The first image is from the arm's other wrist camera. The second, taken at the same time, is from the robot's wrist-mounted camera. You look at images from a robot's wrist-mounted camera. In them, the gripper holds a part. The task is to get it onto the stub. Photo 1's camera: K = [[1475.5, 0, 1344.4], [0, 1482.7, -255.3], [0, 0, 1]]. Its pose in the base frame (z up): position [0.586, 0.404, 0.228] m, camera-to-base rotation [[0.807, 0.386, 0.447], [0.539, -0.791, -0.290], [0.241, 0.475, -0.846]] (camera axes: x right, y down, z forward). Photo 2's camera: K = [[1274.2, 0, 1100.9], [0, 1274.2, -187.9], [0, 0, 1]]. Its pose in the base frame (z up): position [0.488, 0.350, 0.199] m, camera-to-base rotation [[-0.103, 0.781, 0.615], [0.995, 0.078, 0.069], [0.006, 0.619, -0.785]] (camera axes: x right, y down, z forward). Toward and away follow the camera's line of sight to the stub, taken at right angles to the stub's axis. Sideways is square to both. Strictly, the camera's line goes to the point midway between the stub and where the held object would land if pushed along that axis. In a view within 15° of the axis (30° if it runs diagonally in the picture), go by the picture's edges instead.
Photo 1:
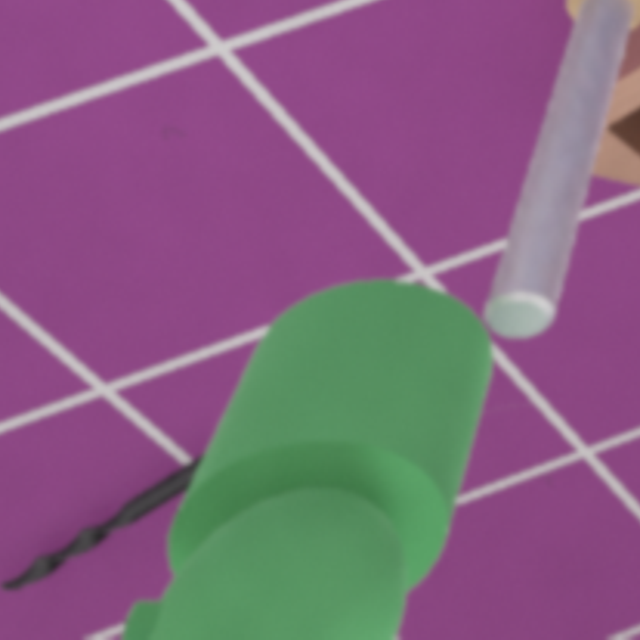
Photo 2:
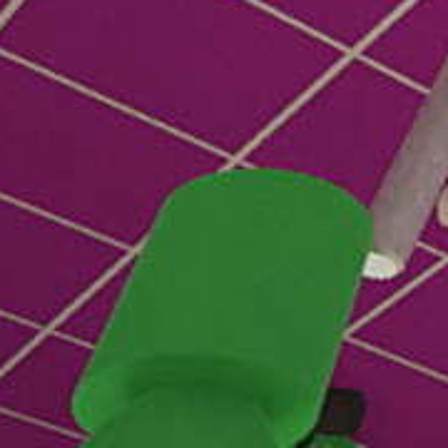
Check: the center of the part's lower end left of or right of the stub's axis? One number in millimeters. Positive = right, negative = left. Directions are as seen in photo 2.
-9.5

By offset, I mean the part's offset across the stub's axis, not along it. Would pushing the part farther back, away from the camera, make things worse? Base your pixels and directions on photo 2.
No

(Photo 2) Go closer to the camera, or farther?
Farther.
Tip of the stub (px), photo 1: (518, 319)
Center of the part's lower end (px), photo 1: (376, 364)
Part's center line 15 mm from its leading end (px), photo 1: (321, 510)
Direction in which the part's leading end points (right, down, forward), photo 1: [-0.32, -0.34, 0.89]
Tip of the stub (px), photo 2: (373, 265)
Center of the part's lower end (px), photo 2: (271, 224)
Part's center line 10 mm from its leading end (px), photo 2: (231, 326)
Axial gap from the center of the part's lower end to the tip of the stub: 1.5 mm
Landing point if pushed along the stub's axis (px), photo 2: (279, 210)
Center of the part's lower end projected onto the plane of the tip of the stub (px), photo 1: (381, 349)
